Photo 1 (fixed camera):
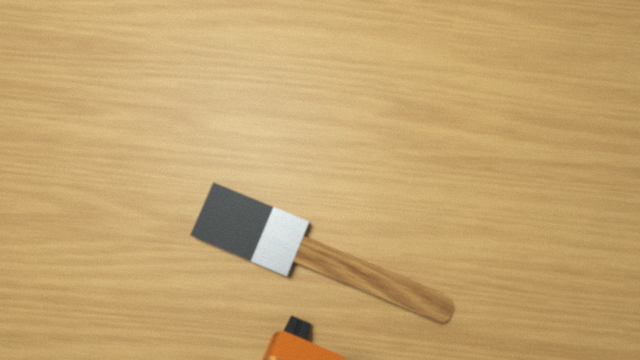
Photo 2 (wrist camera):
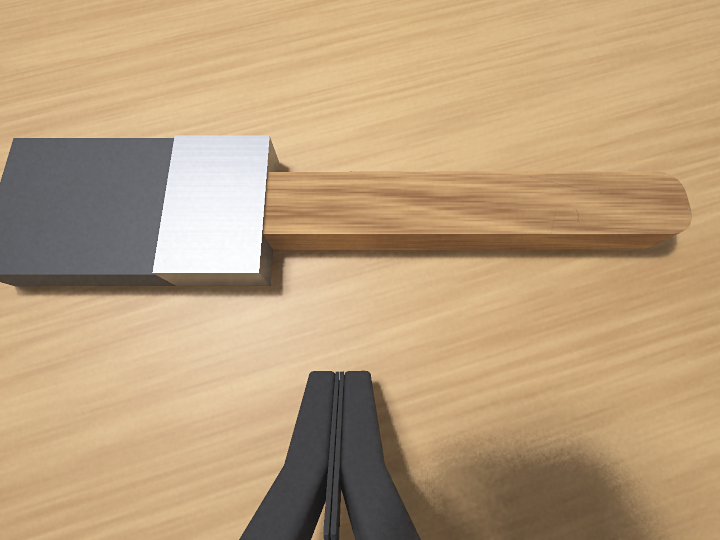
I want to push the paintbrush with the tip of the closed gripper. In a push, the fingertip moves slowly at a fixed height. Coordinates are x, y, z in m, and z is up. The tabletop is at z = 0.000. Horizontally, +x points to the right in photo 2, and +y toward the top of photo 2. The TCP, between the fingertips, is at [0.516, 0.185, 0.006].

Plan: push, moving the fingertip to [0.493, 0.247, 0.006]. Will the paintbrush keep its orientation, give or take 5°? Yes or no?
Yes

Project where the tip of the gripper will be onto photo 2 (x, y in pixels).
[262, 162]
